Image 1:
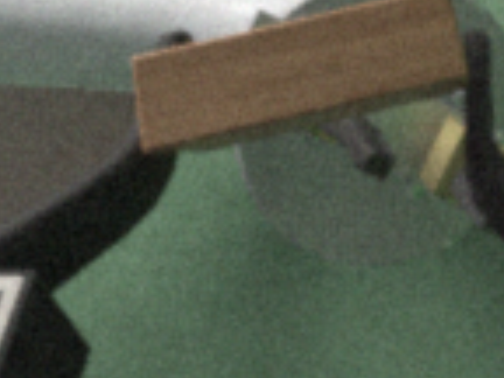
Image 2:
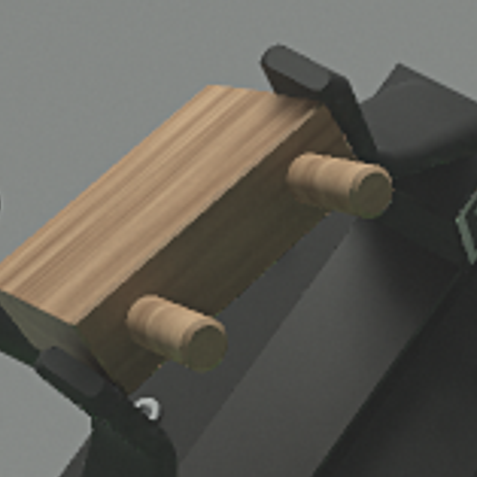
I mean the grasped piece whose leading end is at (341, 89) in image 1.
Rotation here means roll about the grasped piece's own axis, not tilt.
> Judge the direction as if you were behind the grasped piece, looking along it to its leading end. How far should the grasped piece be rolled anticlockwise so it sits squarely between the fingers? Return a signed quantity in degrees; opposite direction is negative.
-13.2
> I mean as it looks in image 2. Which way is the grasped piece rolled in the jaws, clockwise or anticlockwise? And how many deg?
13.2° clockwise
